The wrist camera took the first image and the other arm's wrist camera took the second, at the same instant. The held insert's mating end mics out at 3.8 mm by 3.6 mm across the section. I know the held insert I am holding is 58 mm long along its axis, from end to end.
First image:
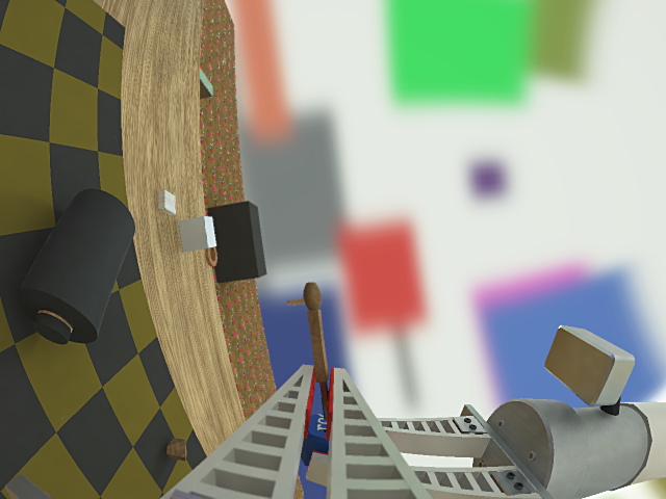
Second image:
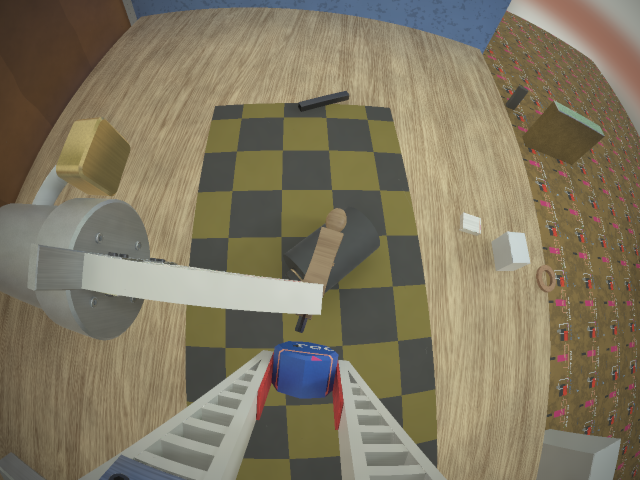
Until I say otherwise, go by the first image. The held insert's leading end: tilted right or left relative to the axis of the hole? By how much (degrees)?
right, 14°

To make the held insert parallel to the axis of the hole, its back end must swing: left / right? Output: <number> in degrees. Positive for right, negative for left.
14

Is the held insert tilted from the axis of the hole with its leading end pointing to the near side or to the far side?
near side

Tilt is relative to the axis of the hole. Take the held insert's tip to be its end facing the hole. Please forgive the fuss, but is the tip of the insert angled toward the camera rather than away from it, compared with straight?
Yes

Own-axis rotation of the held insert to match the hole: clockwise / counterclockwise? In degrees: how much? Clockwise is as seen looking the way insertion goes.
counterclockwise, 3°

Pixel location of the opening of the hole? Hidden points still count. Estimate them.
(327, 430)

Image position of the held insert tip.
(328, 419)

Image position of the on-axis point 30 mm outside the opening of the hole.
(334, 367)

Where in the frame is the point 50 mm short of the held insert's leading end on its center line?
(312, 301)

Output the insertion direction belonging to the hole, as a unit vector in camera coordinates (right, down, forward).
[-0.10, 0.99, -0.02]

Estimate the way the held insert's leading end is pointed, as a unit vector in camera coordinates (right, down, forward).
[0.13, 0.97, -0.21]

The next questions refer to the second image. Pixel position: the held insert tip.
(298, 331)

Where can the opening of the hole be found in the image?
(296, 345)

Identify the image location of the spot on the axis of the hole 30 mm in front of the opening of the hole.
(305, 274)

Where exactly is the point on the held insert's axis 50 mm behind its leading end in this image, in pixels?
(334, 224)

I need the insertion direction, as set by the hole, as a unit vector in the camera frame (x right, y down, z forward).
[-0.13, 0.98, -0.13]

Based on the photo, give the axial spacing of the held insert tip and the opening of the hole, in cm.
0.61 cm

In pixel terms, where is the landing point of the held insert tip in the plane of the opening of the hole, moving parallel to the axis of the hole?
(296, 345)

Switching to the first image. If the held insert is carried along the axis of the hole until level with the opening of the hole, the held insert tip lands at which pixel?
(327, 430)
